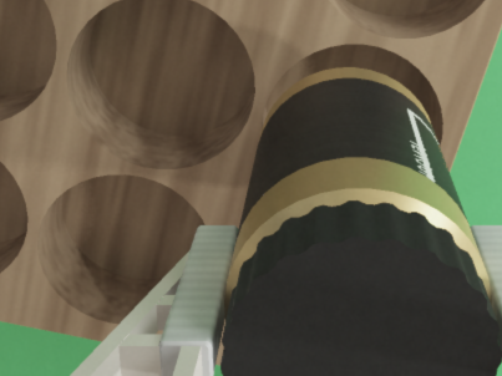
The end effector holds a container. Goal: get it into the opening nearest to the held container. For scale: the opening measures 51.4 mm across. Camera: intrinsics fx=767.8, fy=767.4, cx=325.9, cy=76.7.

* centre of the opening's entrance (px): (352, 131)
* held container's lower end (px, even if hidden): (346, 148)
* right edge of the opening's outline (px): (442, 118)
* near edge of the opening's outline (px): (340, 45)
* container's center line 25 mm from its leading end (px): (349, 190)
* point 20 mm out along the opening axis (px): (357, 161)
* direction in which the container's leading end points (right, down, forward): [0.00, -0.29, 0.96]
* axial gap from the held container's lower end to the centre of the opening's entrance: 0.015 m
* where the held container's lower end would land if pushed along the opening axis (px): (344, 126)
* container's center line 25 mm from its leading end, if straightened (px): (352, 194)

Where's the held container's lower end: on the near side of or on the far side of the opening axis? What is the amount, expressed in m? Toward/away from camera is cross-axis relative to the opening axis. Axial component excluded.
0.002 m to the near side

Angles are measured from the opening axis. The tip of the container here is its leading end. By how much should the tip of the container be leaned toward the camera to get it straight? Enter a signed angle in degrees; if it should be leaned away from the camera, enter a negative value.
2°

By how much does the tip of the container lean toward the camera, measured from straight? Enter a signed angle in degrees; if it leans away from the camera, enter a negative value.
-2°

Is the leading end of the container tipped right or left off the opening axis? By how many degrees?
1° right

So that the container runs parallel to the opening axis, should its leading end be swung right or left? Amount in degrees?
1° left
